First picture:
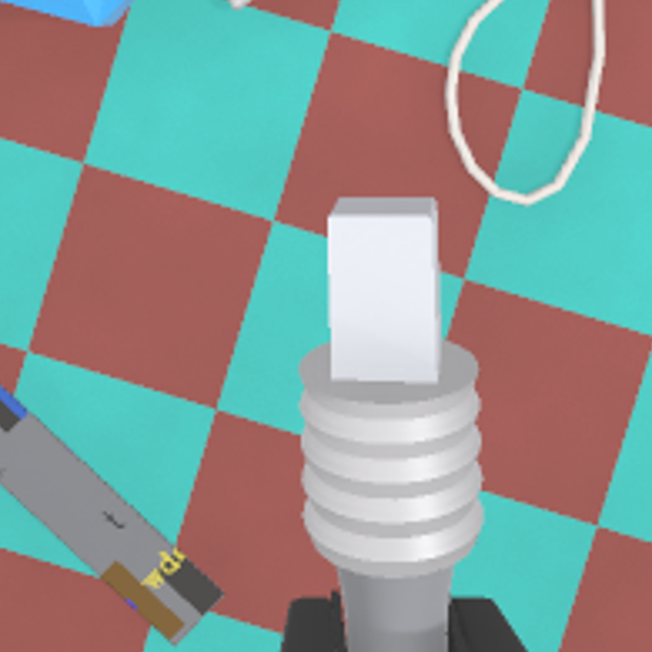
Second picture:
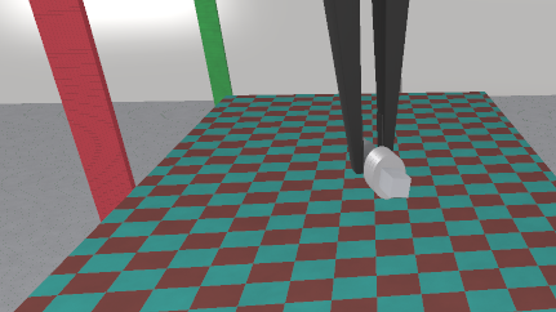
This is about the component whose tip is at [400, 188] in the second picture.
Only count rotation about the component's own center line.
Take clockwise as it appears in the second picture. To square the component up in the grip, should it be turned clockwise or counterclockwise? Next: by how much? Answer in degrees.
counterclockwise, 9.3°
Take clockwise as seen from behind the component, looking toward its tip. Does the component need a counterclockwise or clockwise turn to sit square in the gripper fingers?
clockwise
